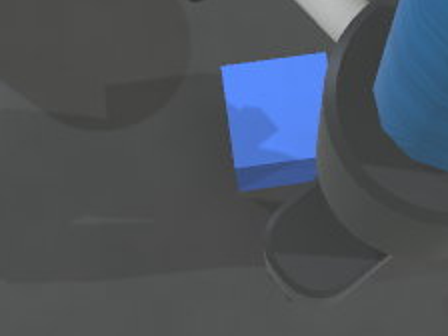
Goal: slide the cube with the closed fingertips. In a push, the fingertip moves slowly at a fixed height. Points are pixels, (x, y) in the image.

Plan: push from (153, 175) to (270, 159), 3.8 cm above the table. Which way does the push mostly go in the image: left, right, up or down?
right

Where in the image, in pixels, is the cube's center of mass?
(280, 124)

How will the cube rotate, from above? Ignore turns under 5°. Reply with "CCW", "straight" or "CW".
CCW
